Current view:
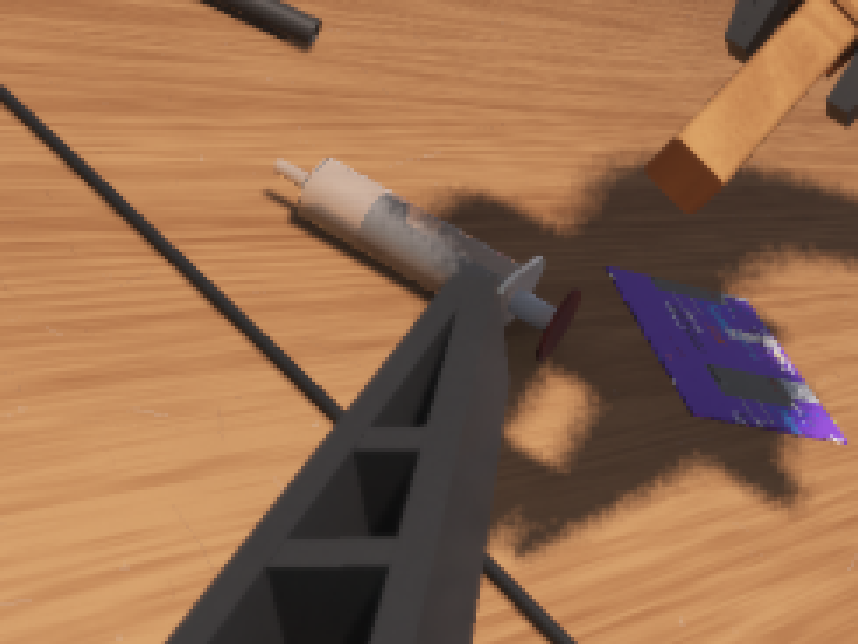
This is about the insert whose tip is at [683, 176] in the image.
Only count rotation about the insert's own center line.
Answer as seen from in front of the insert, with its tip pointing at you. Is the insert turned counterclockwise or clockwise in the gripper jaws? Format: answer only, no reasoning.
clockwise

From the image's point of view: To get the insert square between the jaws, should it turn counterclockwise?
yes

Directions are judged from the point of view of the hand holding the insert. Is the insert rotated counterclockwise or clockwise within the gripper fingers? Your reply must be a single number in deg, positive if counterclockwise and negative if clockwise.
17

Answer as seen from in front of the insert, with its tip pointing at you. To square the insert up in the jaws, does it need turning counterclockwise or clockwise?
counterclockwise
